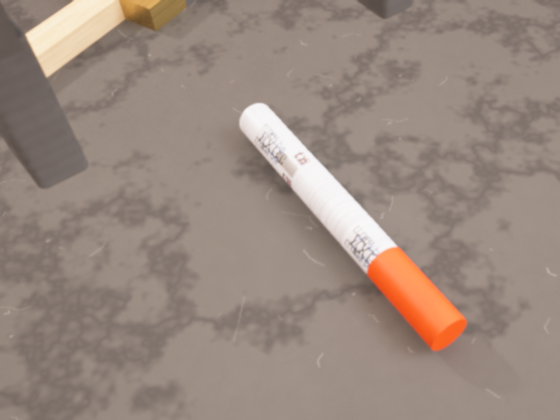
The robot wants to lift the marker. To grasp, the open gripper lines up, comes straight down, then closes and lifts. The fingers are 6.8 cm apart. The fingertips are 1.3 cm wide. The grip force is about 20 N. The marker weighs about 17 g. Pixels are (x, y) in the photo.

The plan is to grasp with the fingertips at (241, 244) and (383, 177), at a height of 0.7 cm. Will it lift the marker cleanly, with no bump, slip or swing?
Yes
